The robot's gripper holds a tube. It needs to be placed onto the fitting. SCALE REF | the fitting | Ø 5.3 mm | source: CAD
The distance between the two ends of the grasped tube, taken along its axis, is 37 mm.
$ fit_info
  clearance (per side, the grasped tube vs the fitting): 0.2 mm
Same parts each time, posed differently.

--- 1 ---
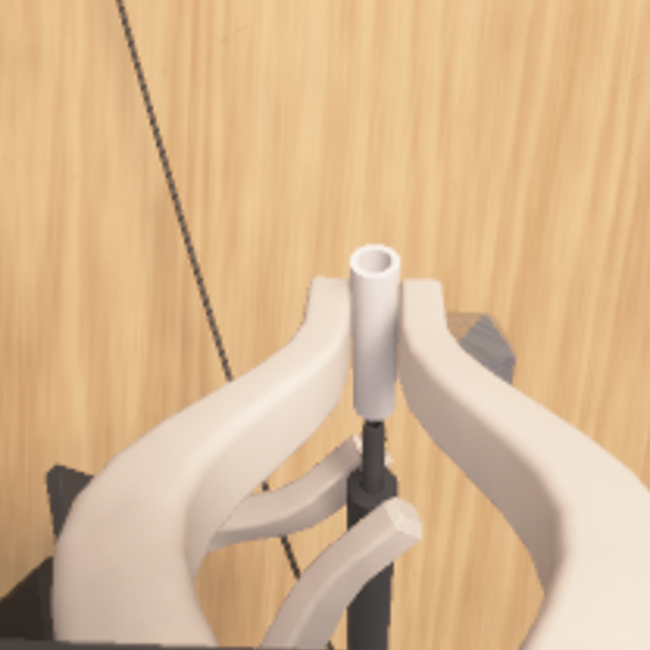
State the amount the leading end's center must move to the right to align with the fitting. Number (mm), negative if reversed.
0.1

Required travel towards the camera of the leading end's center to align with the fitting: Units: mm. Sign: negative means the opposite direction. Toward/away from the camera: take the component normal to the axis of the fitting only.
-1.4
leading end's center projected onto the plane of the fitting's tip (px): (373, 428)
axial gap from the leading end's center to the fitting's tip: 7.4 mm

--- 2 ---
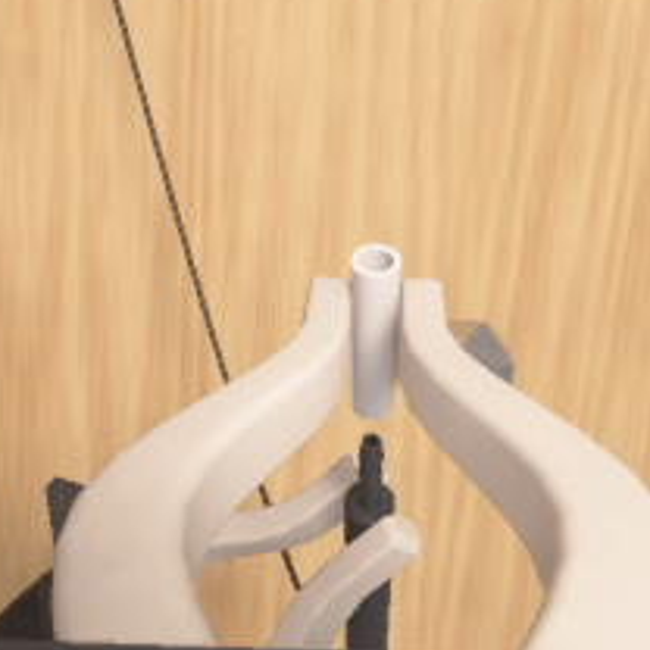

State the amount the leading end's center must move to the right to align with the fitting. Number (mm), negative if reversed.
0.0

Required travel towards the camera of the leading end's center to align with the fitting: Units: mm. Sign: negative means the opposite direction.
0.0
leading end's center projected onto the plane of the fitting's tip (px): (371, 441)
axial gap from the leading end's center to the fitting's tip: 11.2 mm

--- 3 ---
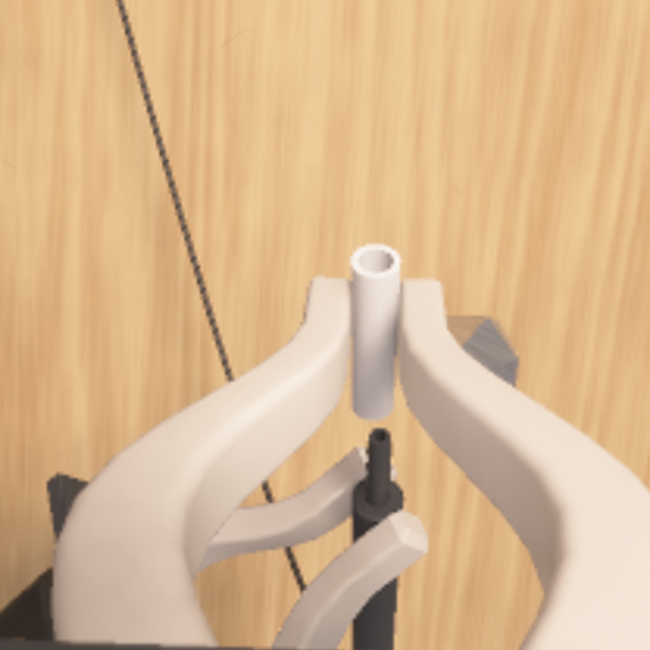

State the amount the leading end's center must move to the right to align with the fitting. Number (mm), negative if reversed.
1.6

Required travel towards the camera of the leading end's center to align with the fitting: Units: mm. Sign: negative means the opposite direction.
1.5
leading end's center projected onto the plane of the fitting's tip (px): (371, 429)
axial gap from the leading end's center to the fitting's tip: 7.7 mm

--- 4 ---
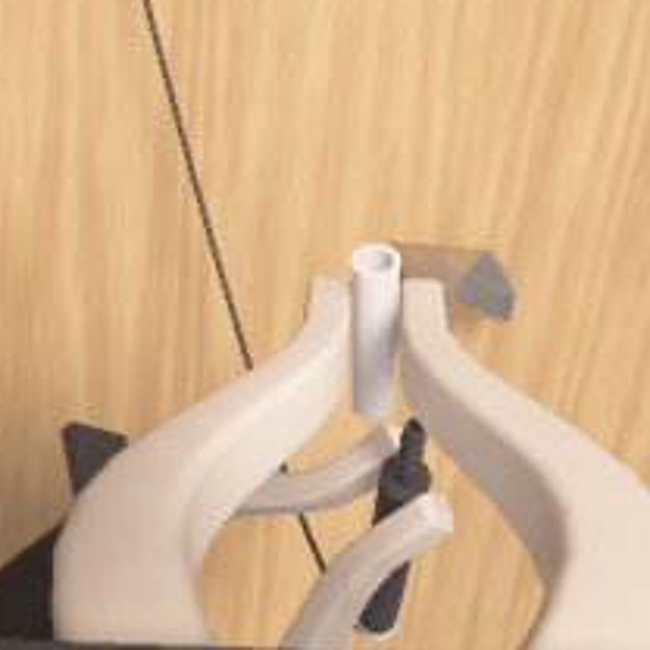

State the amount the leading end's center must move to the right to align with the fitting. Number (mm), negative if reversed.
8.8
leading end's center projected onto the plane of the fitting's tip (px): (370, 423)
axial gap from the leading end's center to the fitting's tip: 6.8 mm

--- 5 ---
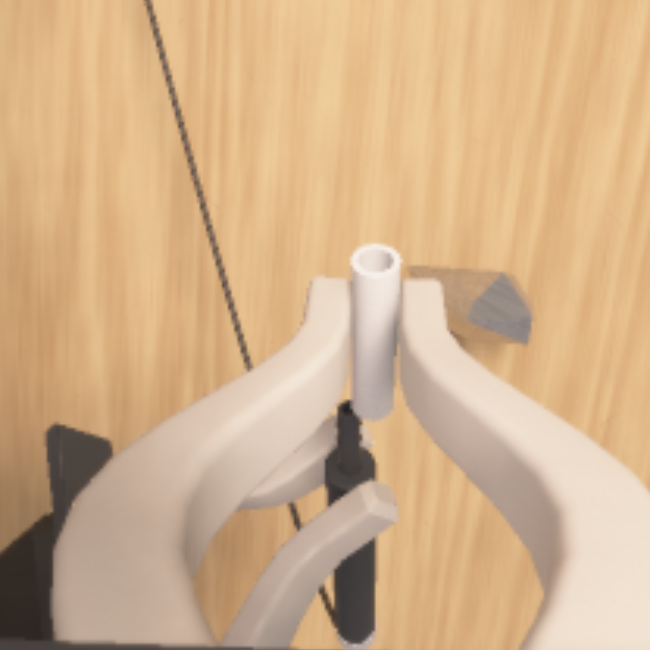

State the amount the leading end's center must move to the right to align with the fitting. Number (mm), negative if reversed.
-4.6

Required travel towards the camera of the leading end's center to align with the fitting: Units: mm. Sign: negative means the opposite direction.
-2.7
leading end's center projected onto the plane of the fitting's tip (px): (372, 420)
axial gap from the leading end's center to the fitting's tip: 5.0 mm

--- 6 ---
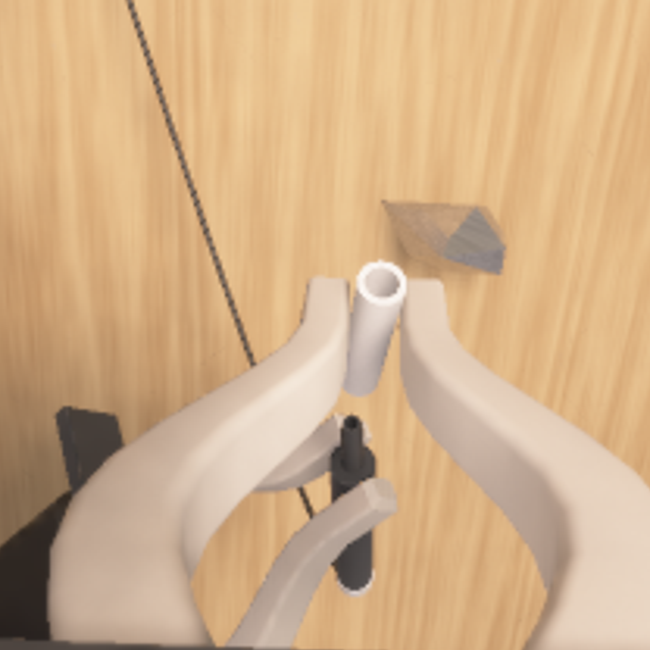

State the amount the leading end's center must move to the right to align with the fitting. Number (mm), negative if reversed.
-1.4

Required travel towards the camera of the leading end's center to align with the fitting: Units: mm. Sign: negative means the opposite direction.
-0.3
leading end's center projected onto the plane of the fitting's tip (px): (358, 424)
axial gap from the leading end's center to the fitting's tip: 20.7 mm
